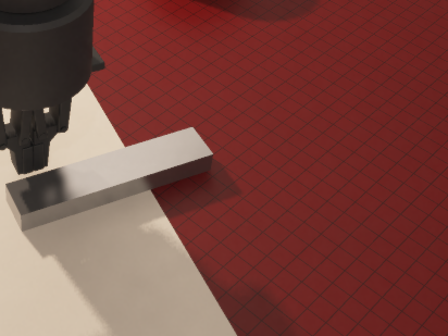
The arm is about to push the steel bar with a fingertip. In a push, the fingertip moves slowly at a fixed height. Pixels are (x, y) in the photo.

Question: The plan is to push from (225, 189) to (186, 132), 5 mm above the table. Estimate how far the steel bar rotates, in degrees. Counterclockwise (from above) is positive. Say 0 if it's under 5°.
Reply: 26

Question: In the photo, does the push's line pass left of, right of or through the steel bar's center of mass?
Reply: Right of it
